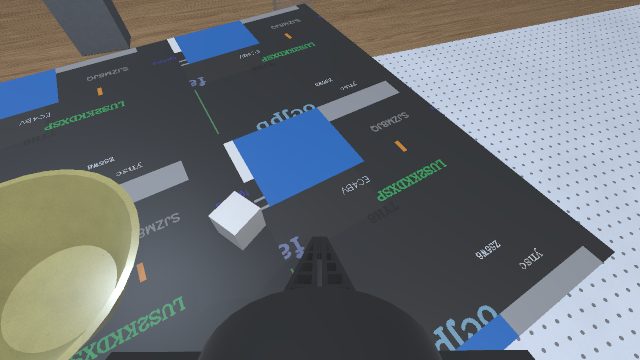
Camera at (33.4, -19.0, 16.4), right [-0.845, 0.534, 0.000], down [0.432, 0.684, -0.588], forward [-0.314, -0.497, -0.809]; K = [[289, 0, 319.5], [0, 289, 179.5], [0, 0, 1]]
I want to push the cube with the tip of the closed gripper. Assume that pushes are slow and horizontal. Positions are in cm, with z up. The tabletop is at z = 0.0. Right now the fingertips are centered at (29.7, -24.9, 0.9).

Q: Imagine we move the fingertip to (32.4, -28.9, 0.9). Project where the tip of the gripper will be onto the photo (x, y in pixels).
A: (246, 211)

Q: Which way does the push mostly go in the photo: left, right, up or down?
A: left

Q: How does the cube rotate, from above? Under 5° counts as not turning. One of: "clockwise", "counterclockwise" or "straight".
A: counterclockwise

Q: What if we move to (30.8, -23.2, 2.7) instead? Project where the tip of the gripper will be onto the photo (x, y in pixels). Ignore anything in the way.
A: (318, 263)
